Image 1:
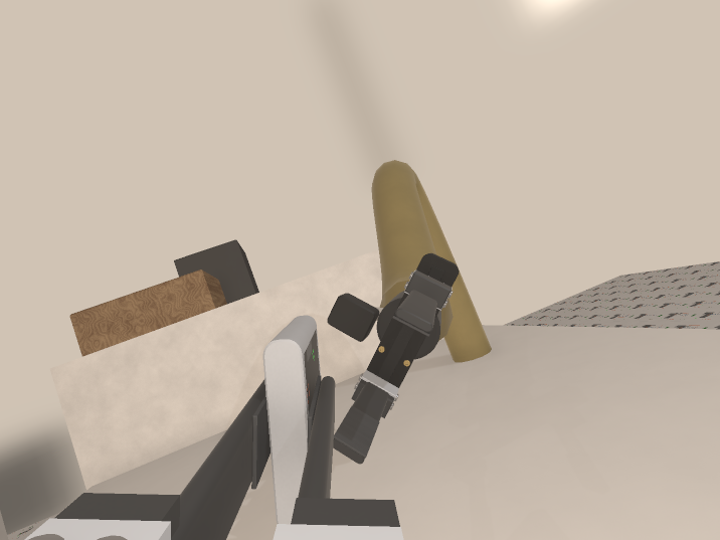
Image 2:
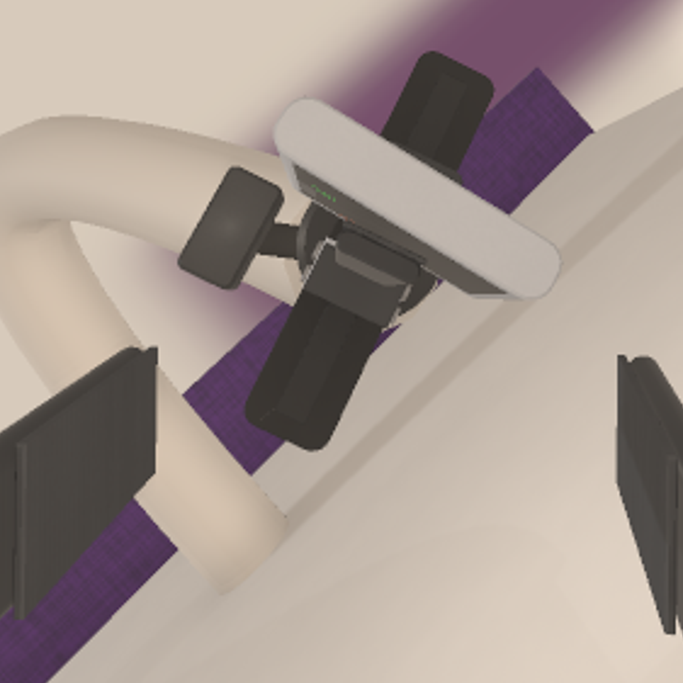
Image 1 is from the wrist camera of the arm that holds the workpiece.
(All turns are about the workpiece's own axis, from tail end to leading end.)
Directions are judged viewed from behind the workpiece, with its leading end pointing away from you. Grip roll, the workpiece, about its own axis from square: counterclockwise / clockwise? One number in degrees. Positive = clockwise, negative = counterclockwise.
-5
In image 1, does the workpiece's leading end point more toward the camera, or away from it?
away
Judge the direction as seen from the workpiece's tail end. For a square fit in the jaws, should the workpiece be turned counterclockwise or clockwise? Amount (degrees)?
5° clockwise
